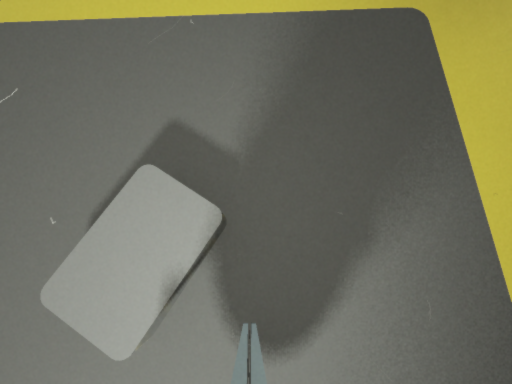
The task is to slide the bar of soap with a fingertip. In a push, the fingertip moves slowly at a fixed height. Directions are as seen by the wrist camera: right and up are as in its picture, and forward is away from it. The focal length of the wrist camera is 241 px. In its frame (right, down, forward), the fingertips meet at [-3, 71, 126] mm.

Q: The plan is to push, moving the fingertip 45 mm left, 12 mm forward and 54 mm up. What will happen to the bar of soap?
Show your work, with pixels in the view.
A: The push goes from [249, 326] to [172, 220].
In the view, it goes mostly up.
The center of mass is at [145, 253].
The push's line passes right of the center of mass.
Pushing up, right of the center of mass, turns it counterclockwise.
Answer: It slides, and turns counterclockwise by about 30° (seen from above).
